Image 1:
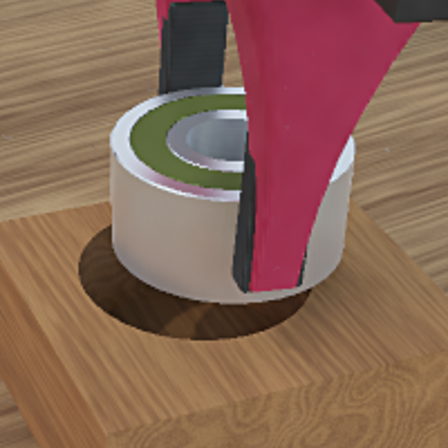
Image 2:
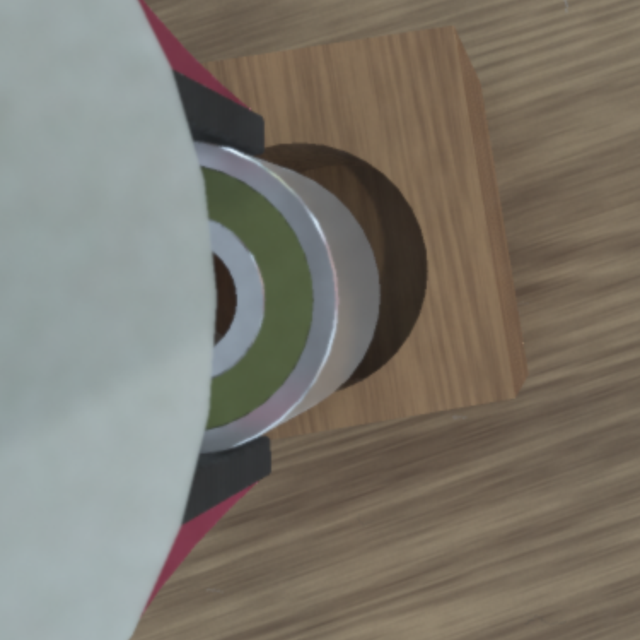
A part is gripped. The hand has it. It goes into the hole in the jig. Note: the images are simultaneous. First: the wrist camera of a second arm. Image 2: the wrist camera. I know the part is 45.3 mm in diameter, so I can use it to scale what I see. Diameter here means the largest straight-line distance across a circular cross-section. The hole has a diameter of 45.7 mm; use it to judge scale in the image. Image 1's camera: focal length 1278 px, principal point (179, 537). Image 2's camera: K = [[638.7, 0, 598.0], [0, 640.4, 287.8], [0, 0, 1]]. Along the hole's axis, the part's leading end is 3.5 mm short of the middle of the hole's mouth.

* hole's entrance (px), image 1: (195, 269)
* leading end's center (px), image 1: (227, 239)
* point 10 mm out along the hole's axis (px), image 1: (198, 224)
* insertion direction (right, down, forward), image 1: [-0.05, 0.70, 0.71]
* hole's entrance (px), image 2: (300, 269)
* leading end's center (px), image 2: (248, 293)
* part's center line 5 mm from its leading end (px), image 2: (233, 294)
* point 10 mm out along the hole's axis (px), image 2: (273, 268)
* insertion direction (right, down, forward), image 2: [-0.03, 0.00, 1.00]
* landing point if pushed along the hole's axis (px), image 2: (258, 293)
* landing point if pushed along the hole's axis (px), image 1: (226, 254)

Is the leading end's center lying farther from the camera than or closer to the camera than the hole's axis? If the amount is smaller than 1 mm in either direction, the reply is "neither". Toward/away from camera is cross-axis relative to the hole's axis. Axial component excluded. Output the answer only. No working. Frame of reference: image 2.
farther

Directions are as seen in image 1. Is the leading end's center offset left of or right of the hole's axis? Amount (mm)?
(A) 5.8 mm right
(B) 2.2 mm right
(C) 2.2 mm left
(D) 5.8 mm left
A

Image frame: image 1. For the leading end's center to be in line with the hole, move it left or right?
left
